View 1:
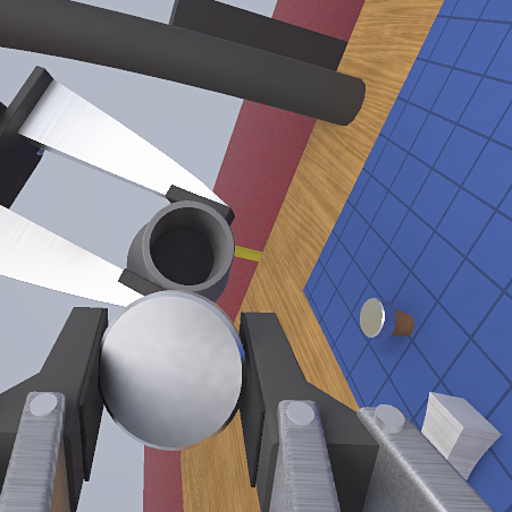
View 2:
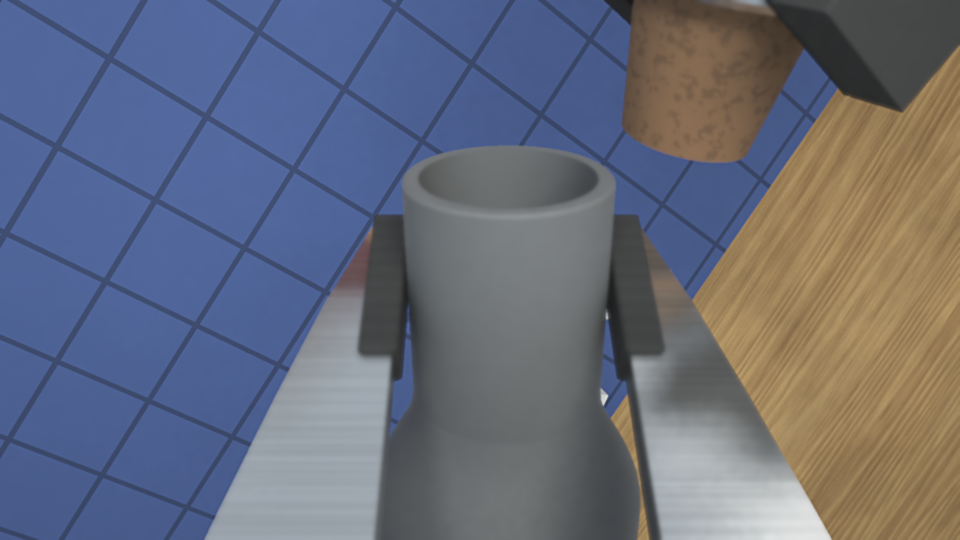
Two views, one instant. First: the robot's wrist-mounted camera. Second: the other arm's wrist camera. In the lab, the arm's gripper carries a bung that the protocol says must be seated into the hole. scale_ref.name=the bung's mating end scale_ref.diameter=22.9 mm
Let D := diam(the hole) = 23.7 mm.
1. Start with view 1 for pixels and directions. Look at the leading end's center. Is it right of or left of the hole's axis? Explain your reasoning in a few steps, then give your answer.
Leading end at (183, 345), hole at (188, 245)
Gap along the axis ≈ 1.7 mm
Pushed straight in, it lands at (183, 344)
Its miss has a component of 6.1 px left
Scale that way ≈ 3.42 px/mm
Offset = 6.1 / 3.42 = 1.8 mm
Answer: Left
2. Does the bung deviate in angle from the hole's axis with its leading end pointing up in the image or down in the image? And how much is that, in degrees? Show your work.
Leading end at (183, 345)
30 mm back along its center line: (171, 366)
If it were straight, that would be at (193, 355)
The difference has a component of 11.9 px down in the image
At about 4.9 px/mm, that's 11.9 / 4.9 = 2.4 mm
Its back end leans asin(2.4 / 30) = 5° that way, so its leading end points up in the image
Answer: Up, 5 deg
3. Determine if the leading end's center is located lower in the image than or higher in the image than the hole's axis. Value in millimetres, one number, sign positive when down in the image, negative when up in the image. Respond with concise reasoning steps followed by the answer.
Leading end at (183, 345), hole at (188, 245)
Gap along the axis ≈ 1.7 mm
Pushed straight in, it lands at (183, 344)
Its miss has a component of 99.2 px down in the image
Scale that way ≈ 3.5 px/mm
Offset = 99.2 / 3.5 = 28.3 mm
Answer: 28.3
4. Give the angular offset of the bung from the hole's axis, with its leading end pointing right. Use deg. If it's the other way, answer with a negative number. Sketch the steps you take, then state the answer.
Leading end at (183, 345)
30 mm back along its center line: (171, 366)
If it were straight, that would be at (193, 355)
The difference has a component of 22.1 px left
At about 4.63 px/mm, that's 22.1 / 4.63 = 4.8 mm
Its back end leans asin(4.8 / 30) = 9° that way, so its leading end points right
Answer: 9
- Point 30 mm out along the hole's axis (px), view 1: (198, 227)
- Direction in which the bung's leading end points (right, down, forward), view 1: [0.12, 0.17, 0.98]
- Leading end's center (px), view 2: (684, 135)
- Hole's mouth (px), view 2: (508, 175)
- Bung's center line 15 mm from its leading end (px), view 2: (715, 31)
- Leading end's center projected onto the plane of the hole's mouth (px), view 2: (682, 147)
